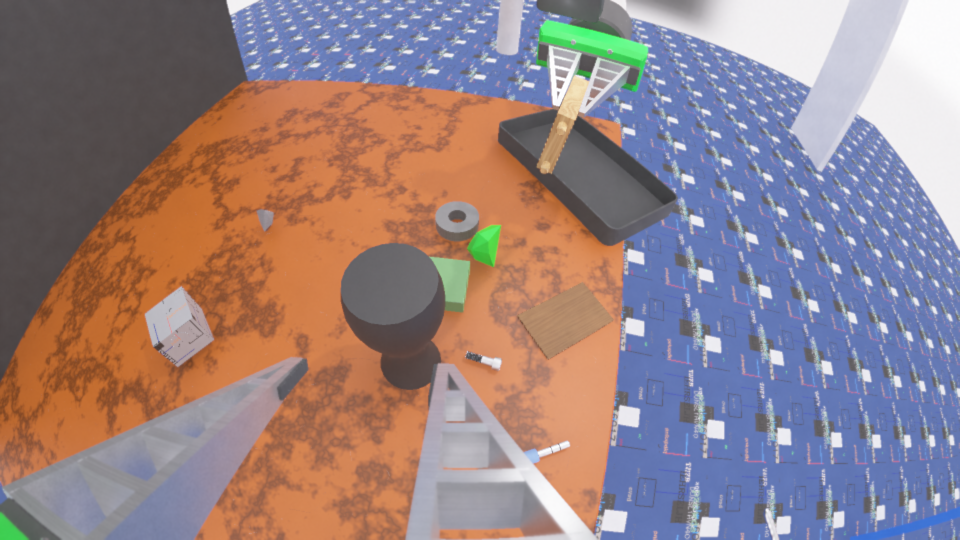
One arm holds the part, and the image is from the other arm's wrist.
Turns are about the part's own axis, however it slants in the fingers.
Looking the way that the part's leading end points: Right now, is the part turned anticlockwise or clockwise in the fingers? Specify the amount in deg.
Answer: anticlockwise, 9°
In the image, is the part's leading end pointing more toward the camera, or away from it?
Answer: toward
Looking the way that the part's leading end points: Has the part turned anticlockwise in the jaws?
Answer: yes
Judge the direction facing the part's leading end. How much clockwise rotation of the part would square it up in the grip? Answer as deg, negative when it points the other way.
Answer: -9
